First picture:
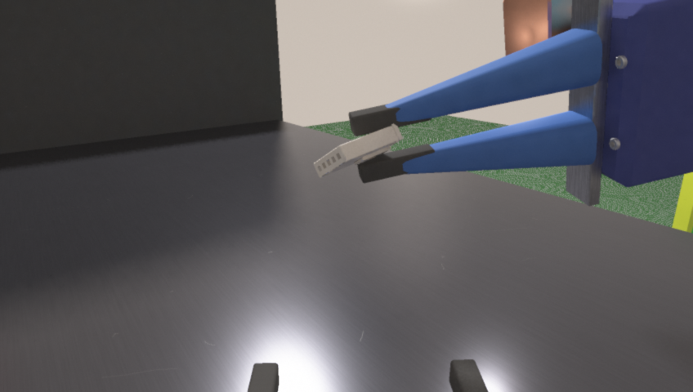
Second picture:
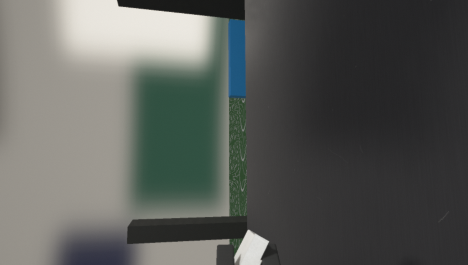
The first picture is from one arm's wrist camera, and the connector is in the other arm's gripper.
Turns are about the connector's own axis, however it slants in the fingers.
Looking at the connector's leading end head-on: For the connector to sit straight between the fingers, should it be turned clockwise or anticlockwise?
Clockwise
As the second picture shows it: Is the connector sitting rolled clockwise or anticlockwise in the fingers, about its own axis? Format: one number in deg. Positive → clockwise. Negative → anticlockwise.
+29
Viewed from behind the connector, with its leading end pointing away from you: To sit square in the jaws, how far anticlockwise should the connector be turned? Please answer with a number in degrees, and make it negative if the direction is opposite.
+29
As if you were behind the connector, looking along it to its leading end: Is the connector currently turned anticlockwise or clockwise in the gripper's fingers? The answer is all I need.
Clockwise
